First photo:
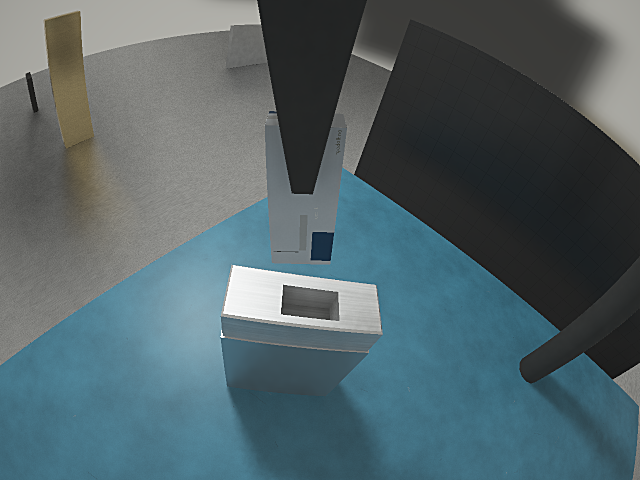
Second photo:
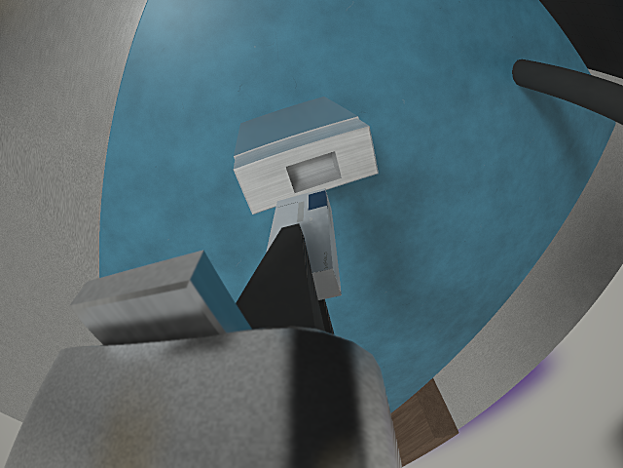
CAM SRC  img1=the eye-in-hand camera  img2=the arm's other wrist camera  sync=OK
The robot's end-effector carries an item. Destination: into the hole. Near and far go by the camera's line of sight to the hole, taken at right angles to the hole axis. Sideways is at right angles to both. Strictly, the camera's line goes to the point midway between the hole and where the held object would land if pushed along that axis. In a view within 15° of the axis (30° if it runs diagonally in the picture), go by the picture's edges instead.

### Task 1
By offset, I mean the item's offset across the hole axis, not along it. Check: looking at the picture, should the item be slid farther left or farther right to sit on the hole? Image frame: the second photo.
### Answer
Farther right
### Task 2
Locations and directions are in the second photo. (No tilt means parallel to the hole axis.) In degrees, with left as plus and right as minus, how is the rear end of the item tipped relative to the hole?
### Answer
+9°
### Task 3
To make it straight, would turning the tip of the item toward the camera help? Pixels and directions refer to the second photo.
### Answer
Yes
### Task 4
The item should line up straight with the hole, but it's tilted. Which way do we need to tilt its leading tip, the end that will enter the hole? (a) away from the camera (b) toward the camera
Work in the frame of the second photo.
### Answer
b
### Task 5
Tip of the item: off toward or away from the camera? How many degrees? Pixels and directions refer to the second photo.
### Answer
Away, 4°
